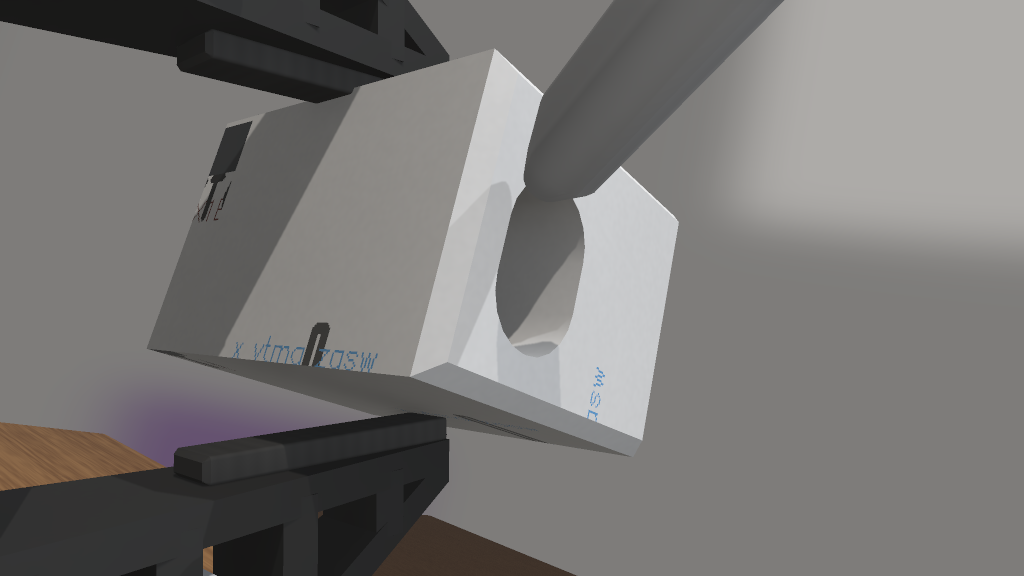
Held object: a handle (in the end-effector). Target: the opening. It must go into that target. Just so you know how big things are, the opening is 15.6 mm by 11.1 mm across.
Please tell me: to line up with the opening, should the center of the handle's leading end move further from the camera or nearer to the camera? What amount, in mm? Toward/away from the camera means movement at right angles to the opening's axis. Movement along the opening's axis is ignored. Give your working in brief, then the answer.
Leading end at (545, 170), opening at (543, 267)
Gap along the axis ≈ 3.1 mm
Pushed straight in, it lands at (515, 174)
Its miss has a component of 21.4 px nearer to the camera
Scale that way ≈ 7.35 px/mm
Offset = 21.4 / 7.35 = 2.9 mm
Final answer: 2.9 mm further
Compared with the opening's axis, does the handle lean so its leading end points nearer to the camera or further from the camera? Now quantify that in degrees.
17 deg further
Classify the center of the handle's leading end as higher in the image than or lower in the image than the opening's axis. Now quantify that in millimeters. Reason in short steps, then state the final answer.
Leading end at (545, 170), opening at (543, 267)
Gap along the axis ≈ 3.1 mm
Pushed straight in, it lands at (515, 174)
Its miss has a component of 94.8 px toward the top of the picture
Scale that way ≈ 11.97 px/mm
Offset = 94.8 / 11.97 = 7.9 mm
Final answer: 7.9 mm higher
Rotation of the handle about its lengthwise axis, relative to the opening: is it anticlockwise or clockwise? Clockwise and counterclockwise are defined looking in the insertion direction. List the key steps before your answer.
Across its leading end, its midline runs from (525, 161) to (564, 178)
Matched to the opening, that would run from (525, 163) to (564, 176)
So it's rolled about 7° clockwise
Final answer: Clockwise
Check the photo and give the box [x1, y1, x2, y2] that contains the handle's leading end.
[523, 139, 565, 202]
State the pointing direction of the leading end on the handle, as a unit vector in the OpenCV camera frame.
[-0.45, 0.44, 0.78]
